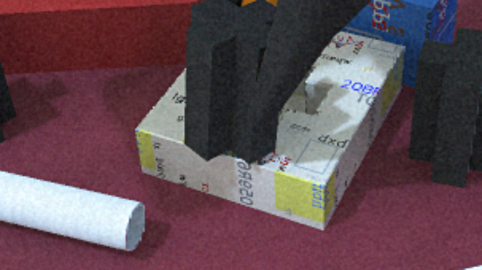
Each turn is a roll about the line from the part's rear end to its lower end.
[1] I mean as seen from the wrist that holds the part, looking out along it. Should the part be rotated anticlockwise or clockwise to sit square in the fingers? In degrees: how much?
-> 20° clockwise
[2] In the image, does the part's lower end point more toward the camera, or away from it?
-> Away
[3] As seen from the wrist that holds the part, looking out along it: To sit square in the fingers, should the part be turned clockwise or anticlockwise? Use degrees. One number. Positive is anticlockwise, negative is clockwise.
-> -20
